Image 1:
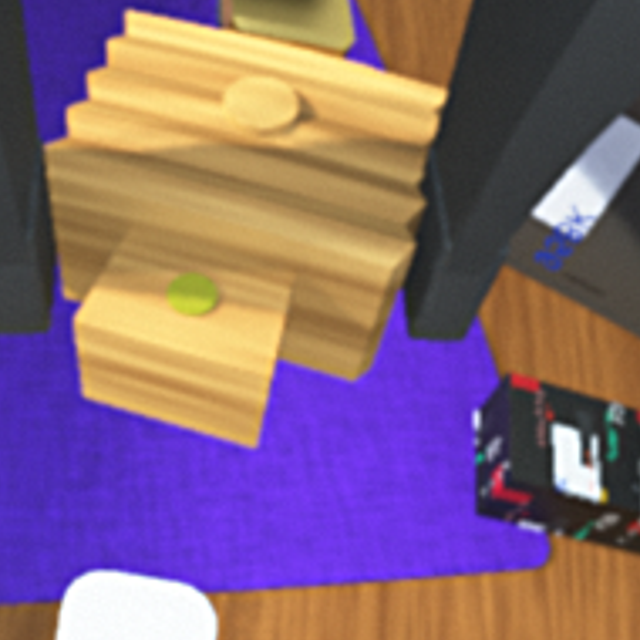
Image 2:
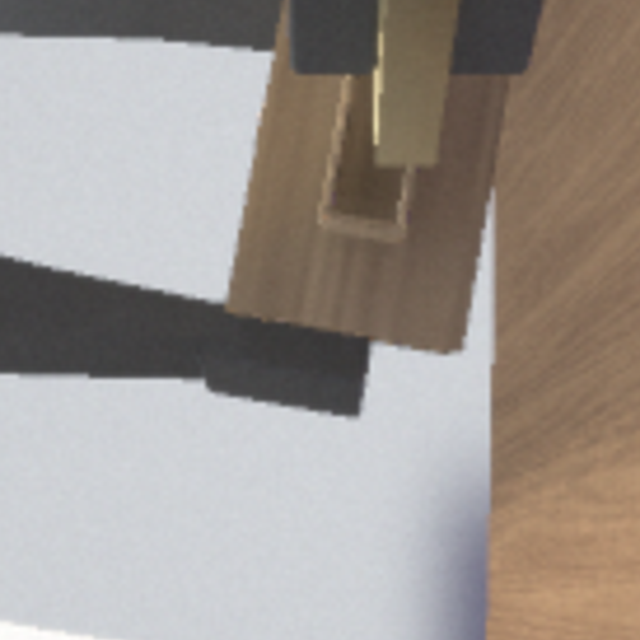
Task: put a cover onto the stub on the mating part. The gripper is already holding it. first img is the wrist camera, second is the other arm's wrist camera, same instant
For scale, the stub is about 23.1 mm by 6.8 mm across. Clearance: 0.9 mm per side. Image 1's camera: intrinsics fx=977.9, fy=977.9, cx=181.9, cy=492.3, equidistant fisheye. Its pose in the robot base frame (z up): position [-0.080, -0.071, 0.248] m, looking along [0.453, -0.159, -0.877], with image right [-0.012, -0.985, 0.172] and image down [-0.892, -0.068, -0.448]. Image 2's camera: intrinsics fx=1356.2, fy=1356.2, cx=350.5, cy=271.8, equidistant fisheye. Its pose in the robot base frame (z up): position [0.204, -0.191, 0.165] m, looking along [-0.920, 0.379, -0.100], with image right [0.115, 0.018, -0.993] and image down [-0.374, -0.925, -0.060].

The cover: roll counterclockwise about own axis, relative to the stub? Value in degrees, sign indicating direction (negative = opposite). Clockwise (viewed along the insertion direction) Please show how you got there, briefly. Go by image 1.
Across its leading end, its midline runs from [221, 52] to [371, 90]
Matched to the stub, that would run from [223, 41] to [367, 100]
So it's rolled about 11° counterclockwise
Answer: +11

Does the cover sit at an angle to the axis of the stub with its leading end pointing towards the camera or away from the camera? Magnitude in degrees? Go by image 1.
away, 6 deg

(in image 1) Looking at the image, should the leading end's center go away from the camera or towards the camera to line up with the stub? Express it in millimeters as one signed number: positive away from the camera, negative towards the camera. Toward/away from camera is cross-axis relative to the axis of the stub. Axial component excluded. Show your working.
Image 1: leading end at [296, 70], stub at [289, 46]
Image 2: leading end at [381, 119], stub at [401, 84]
Let g be the gap along the axis, d the offset away from image 1's camera, and s the offset to the right in image 1
s ≈ 0.7 mm
In image 1 it looks 4.4 mm out along the axis: 0.68 g + 0.73 d = 4.4
In image 2 it looks -2.1 mm across the axis (right is positive): 0.97 d - 0.25 s = -2.1
Solving: g = 8.6 mm, d = -2.0 mm
Answer: +2.0

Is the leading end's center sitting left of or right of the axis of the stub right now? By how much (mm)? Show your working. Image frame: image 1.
Leading end at [296, 70], stub at [289, 46]
Gap along the axis ≈ 8.5 mm
Pushed straight on, it lands at [293, 38]
Its miss has a component of 4.0 px right
Scale that way ≈ 5.53 px/mm
Offset = 4.0 / 5.53 = 0.7 mm
Answer: right, 0.7 mm

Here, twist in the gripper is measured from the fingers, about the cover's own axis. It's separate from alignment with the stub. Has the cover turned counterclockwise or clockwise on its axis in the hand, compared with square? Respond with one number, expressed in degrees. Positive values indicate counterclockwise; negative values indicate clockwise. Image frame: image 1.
0

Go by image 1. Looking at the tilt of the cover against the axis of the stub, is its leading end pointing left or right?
right
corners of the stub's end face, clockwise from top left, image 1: [239, 30], [344, 50], [338, 62], [234, 43]
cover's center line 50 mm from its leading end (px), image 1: [210, 283]
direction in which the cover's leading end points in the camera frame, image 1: [0.31, -0.87, 0.39]
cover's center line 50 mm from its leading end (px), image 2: [373, 175]
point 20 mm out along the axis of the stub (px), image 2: [394, 161]
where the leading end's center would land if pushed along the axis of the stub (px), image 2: [383, 84]
